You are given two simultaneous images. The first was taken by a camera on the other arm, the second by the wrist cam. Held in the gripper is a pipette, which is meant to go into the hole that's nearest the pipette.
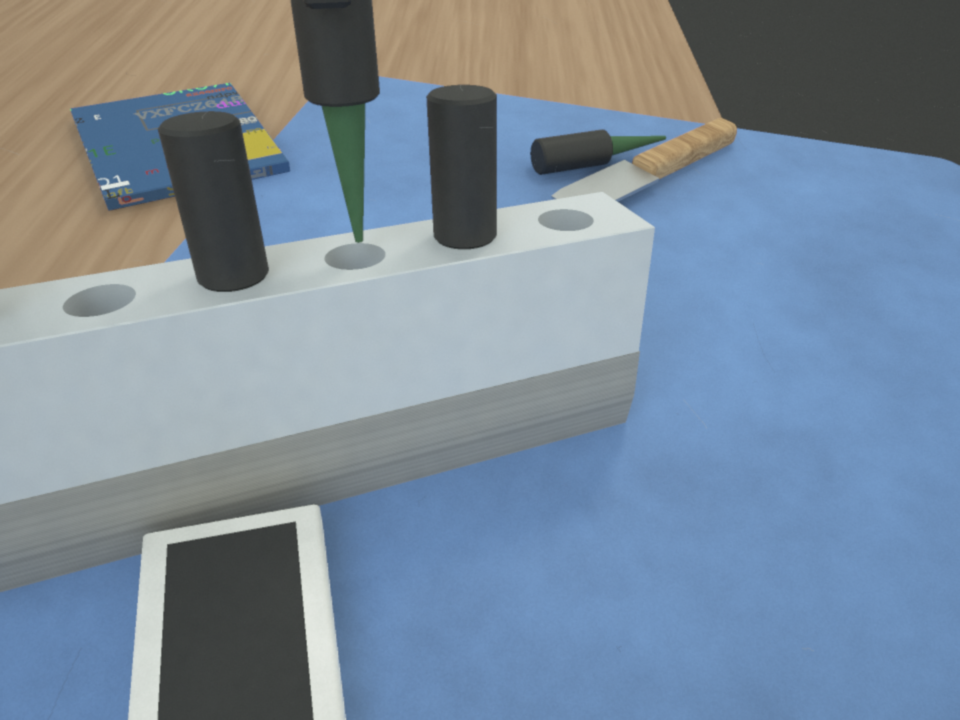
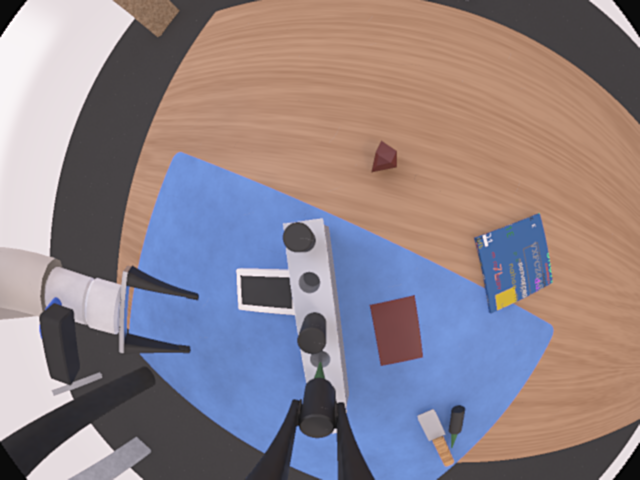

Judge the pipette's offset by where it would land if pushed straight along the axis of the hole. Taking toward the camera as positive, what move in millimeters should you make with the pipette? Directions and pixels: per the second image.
1.6 mm
